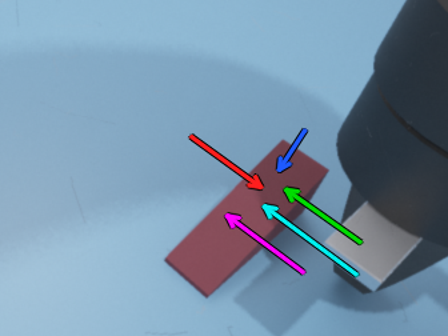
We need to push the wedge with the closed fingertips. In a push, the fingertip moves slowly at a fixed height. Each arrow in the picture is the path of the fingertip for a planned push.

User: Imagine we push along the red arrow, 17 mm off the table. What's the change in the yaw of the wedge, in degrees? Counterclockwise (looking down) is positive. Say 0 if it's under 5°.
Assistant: -16
